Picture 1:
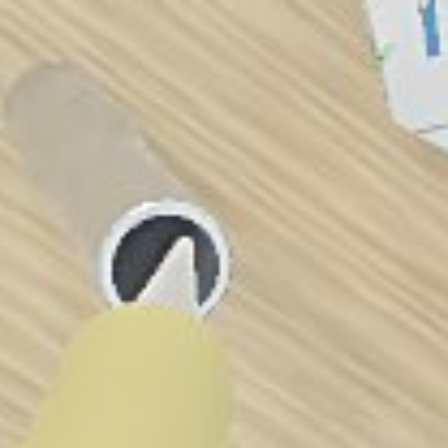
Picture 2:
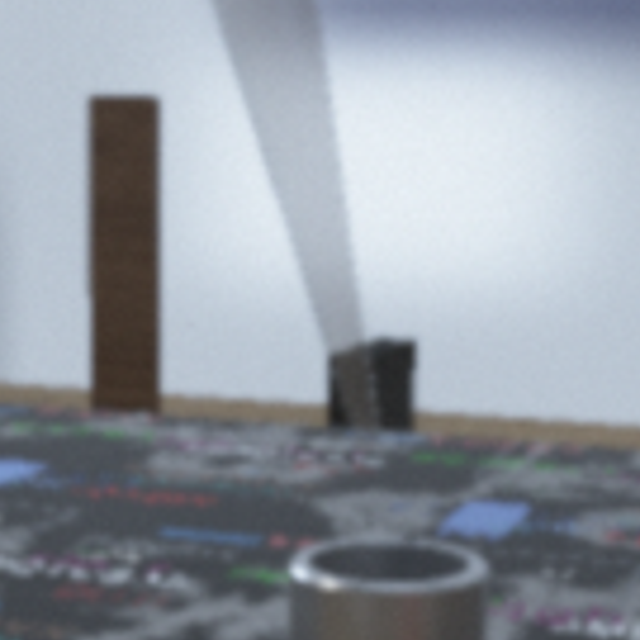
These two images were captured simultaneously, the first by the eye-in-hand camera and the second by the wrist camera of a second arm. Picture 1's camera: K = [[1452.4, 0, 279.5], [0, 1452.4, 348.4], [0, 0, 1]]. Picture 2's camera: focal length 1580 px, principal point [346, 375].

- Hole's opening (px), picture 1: [165, 268]
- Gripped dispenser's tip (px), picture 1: [184, 244]
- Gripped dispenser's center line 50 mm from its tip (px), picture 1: [151, 366]
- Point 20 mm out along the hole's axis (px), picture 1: [193, 307]
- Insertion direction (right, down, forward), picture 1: [-0.26, -0.31, 0.92]
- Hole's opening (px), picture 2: [388, 561]
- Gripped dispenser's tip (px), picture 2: [370, 448]
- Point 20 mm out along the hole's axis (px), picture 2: [392, 362]
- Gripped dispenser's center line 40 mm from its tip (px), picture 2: [279, 60]
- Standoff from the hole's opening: 10.4 mm
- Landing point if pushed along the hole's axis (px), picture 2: [368, 546]
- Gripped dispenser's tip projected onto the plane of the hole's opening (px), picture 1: [170, 227]

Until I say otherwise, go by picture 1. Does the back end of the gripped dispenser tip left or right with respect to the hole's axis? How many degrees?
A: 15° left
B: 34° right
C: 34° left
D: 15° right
A

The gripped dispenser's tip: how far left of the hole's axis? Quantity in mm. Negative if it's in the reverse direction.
-0.9

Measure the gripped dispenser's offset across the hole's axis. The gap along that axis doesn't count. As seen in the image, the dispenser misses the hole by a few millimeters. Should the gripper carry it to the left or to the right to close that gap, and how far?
To the left, 0.9 mm

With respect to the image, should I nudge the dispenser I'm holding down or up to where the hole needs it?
down

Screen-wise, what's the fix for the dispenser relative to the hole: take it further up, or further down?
Take it further down on the screen.

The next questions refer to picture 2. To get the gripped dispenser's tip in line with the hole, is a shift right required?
Yes

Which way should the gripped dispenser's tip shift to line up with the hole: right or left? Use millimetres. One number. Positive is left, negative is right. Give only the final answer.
-2.1

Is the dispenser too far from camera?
Yes
